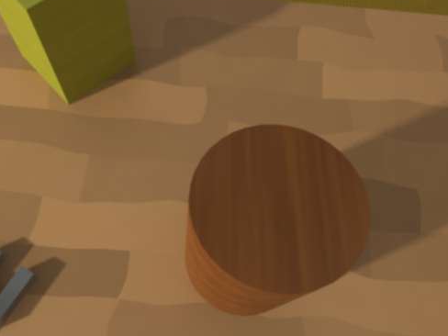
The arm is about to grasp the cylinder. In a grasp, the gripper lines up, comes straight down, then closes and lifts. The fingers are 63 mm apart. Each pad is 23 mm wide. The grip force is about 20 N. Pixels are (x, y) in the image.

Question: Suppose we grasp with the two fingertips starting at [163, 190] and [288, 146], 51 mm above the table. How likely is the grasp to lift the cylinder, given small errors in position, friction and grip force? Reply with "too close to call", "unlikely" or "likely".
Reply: too close to call
